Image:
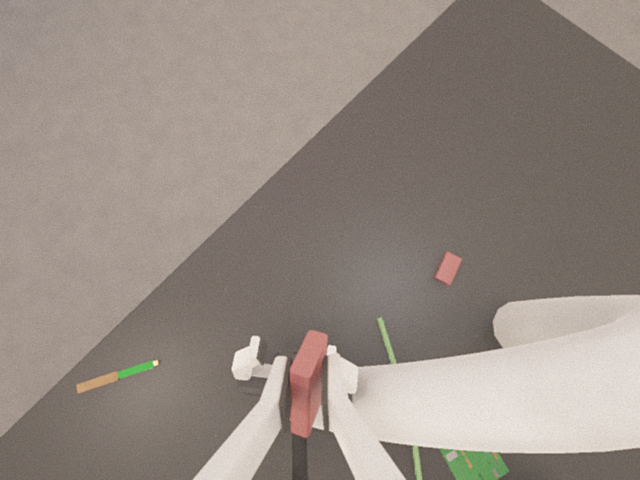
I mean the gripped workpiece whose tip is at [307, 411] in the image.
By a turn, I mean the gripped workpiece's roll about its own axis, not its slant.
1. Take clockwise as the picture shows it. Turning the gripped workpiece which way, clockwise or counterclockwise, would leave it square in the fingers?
Counterclockwise
